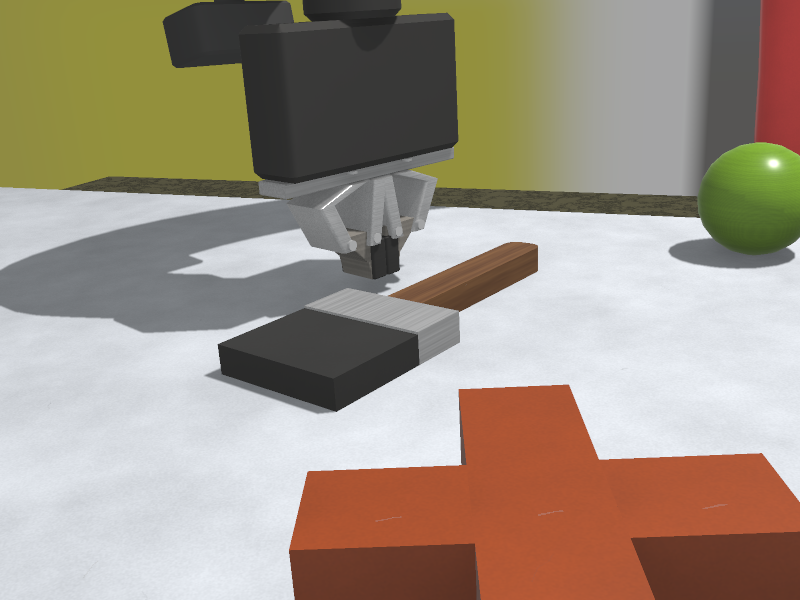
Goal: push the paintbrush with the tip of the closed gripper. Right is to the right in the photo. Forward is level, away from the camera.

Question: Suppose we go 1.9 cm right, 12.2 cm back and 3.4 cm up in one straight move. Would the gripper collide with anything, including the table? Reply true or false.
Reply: false
